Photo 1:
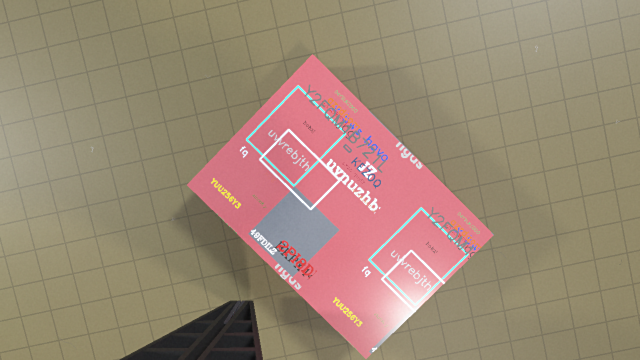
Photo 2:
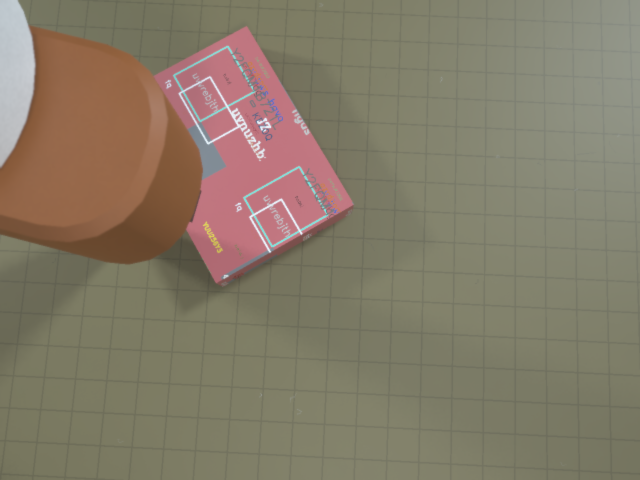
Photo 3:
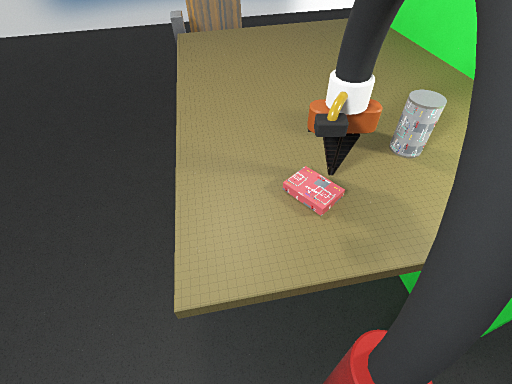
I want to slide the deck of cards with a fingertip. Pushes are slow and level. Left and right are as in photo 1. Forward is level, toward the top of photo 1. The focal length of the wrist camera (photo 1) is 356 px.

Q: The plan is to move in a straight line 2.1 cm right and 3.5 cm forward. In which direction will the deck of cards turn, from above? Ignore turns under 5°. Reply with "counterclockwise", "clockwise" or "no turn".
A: clockwise

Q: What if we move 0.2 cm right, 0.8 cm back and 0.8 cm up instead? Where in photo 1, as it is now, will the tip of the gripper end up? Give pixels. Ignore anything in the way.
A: [243, 342]

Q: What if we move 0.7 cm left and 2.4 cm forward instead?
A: [223, 253]
